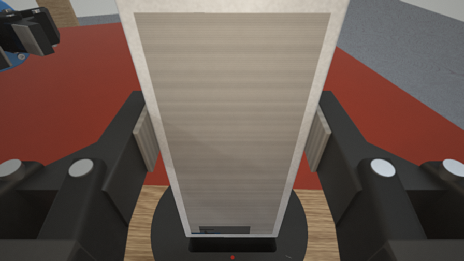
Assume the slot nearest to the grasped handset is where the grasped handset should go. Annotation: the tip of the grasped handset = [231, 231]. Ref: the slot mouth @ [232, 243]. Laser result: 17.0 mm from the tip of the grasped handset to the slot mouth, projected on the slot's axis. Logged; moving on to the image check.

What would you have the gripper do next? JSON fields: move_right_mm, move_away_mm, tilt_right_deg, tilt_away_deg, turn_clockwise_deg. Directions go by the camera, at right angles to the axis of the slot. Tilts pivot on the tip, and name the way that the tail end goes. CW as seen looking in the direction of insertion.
{"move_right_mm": 0.5, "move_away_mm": 0.4, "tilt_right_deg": 0, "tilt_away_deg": 0, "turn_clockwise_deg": 0}
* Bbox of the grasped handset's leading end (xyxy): [188, 227, 275, 236]
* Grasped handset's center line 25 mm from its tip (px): [231, 207]
